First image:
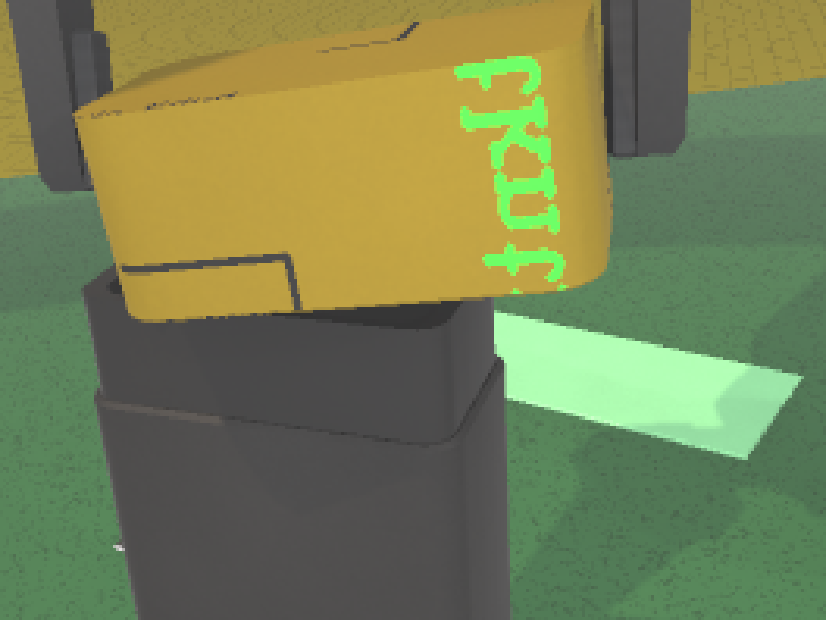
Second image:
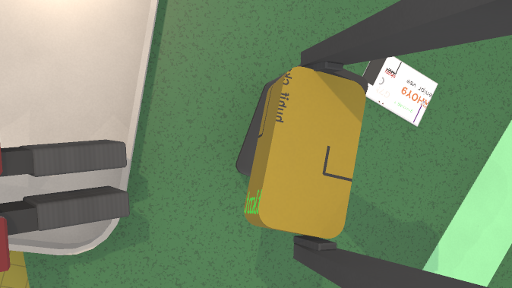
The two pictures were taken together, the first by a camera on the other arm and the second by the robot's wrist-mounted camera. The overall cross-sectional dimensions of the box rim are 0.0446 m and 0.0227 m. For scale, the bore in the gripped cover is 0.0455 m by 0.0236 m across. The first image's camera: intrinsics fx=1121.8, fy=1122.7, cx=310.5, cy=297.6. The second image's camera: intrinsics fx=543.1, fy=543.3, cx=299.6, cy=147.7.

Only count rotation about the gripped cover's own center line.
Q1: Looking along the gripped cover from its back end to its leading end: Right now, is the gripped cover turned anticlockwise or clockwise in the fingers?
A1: Clockwise
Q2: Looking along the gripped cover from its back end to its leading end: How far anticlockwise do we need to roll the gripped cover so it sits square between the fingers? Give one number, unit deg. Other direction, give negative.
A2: 11
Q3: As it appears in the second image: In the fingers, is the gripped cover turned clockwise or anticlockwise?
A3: Clockwise
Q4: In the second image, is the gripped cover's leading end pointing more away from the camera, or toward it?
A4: Away
